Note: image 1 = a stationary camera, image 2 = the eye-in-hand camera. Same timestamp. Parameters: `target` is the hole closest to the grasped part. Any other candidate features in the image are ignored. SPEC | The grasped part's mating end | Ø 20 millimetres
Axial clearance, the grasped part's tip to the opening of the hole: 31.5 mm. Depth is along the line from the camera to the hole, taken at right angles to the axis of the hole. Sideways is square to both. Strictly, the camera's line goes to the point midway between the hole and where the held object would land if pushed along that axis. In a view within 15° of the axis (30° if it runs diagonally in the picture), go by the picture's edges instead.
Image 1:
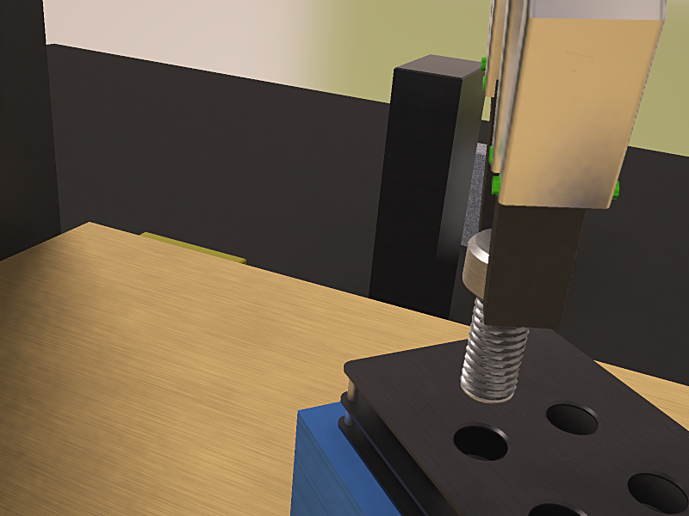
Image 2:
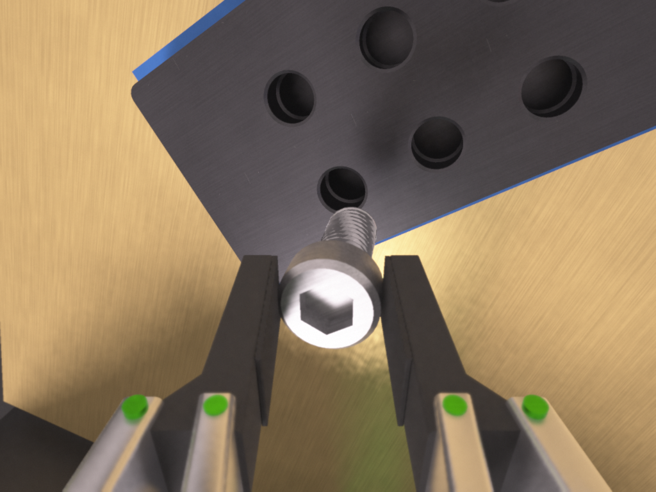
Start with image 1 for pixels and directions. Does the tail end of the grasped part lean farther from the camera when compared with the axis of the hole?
No

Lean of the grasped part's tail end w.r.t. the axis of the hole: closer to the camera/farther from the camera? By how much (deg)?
2.8° closer

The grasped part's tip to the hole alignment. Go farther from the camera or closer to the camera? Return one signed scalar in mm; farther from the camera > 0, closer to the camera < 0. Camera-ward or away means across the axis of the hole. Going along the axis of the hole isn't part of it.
+11.4

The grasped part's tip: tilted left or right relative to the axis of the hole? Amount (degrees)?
0.6° left

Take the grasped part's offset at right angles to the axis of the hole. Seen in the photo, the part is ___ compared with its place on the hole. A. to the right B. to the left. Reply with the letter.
B

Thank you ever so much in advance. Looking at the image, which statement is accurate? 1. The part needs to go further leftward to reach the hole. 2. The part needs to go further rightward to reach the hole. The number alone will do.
2
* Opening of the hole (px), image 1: [481, 440]
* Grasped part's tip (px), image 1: [486, 387]
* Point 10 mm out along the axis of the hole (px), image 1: [485, 419]
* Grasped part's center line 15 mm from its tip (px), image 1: [494, 353]
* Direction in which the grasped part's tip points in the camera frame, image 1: [-0.08, 0.89, 0.46]
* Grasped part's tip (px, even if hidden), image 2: [352, 229]
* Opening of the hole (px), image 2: [342, 191]
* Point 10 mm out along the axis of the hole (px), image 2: [337, 198]
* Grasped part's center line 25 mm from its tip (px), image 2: [343, 258]
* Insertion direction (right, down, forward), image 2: [0.24, -0.43, 0.87]
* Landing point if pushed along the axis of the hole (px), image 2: [365, 201]
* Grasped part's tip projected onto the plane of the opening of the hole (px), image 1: [473, 457]
